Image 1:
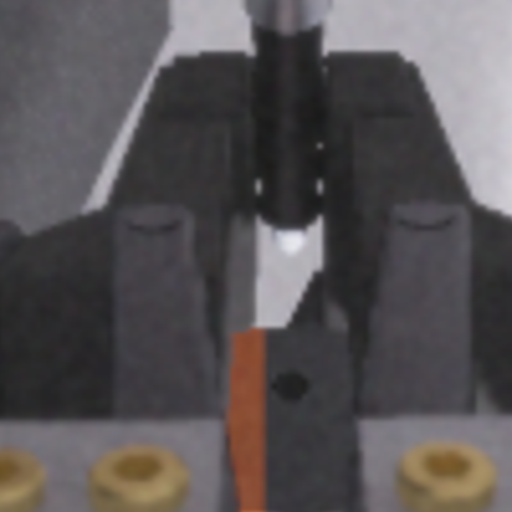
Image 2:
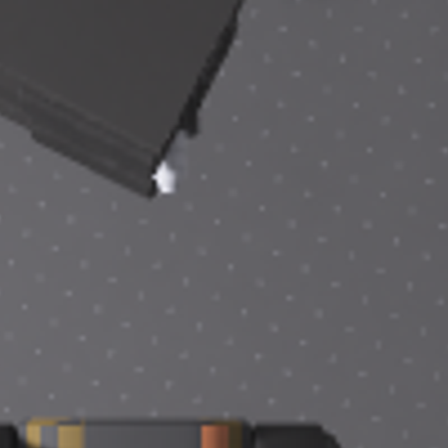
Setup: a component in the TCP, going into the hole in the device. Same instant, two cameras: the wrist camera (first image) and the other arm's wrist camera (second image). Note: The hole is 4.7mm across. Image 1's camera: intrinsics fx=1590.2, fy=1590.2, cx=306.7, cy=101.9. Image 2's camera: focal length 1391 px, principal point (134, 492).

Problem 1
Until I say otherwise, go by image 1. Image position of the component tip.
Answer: (289, 248)
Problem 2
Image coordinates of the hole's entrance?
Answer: (290, 386)
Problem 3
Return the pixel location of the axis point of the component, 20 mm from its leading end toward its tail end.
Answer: (288, 132)
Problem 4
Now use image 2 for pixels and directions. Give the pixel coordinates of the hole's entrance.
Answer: (170, 419)
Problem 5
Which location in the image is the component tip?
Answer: (170, 193)
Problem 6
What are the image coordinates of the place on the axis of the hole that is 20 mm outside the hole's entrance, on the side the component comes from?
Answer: (170, 263)
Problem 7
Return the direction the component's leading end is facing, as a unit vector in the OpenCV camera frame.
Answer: [0.00, 1.00, 0.05]
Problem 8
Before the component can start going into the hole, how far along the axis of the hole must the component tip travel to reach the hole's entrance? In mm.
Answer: 28.9 mm
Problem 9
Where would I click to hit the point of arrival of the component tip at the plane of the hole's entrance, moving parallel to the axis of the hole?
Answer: (169, 419)
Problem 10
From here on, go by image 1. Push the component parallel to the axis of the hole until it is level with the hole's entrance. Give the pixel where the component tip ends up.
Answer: (290, 386)
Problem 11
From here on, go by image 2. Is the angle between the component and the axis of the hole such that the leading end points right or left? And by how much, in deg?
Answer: Hard to tell from this view: somewhere between 8° left and 20° right. I'd look again from closer, or from another side.
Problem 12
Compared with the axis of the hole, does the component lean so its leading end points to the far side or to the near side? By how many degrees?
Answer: Hard to tell from this view: probably between 6° to the near side and 27° to the far side. I'd look again from closer, or from another side.
